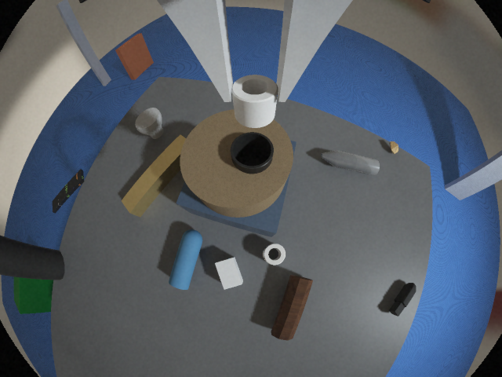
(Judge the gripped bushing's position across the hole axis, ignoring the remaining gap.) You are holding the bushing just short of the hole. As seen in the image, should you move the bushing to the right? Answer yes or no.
No
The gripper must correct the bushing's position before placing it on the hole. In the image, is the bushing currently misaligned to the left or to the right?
To the right
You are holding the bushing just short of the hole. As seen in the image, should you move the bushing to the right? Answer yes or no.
No
